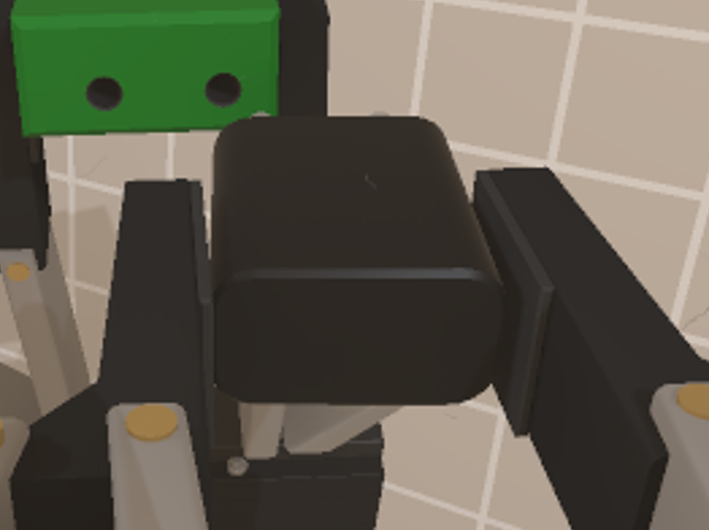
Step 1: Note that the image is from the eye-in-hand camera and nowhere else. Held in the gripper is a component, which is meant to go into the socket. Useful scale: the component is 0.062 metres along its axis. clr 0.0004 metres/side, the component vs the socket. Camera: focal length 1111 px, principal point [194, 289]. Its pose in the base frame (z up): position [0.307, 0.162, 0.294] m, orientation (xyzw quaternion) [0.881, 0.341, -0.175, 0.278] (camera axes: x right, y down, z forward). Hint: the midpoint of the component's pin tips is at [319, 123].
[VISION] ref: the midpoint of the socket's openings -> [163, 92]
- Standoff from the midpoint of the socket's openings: 1.2 mm
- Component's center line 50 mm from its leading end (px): [346, 289]
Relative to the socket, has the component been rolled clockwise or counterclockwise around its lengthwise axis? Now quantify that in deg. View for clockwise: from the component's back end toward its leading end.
0°
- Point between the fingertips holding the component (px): [334, 244]
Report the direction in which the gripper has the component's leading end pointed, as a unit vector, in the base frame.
[-0.46, -0.17, -0.87]
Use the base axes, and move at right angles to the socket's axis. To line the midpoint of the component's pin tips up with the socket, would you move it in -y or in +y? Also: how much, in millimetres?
-y, 8.0 mm
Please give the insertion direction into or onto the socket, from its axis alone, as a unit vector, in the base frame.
[-0.50, -0.20, -0.84]
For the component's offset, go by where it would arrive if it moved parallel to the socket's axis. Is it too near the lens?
No
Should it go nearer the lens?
Yes
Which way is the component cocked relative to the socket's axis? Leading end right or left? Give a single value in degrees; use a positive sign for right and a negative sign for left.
4
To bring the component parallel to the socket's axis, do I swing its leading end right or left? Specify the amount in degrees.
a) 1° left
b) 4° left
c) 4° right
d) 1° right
b
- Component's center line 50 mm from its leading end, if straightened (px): [373, 288]
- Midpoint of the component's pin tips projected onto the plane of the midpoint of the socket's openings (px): [318, 120]
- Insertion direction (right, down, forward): [-0.04, -0.54, 0.84]
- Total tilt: 4°
